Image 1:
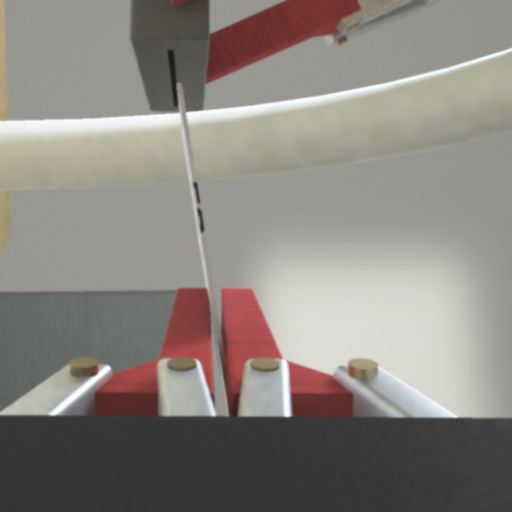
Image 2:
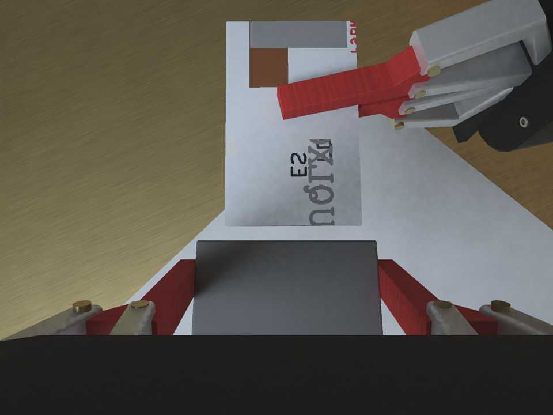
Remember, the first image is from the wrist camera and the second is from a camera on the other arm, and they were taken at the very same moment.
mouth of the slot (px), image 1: x=173, y=82
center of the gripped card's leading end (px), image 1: x=181, y=109
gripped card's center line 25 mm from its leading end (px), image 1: x=198, y=216
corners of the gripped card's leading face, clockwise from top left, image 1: x=176, y=83, x=181, y=83, x=184, y=127, x=181, y=128
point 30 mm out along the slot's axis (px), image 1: x=172, y=209
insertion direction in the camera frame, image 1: [0.01, -1.00, 0.10]
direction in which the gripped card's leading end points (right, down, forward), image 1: [-0.15, -0.98, 0.09]
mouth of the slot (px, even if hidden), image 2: x=286, y=244
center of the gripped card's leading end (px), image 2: x=293, y=225
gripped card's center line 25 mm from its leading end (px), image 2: x=292, y=163
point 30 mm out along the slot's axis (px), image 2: x=285, y=172
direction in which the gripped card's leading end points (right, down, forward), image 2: [0.01, 0.99, -0.13]
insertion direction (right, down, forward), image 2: [0.00, 0.96, -0.29]
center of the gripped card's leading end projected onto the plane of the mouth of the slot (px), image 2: x=293, y=243
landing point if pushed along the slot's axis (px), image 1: x=181, y=79
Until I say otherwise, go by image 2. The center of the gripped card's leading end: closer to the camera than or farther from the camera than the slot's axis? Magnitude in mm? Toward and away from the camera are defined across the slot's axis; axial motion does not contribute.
2 mm closer
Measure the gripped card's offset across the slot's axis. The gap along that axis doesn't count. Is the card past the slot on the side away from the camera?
No
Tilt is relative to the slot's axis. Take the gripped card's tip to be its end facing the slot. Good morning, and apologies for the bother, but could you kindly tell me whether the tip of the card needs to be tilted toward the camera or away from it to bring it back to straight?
Toward
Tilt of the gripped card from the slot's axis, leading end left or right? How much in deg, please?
0°
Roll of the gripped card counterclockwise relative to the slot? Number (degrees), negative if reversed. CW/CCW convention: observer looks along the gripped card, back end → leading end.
0
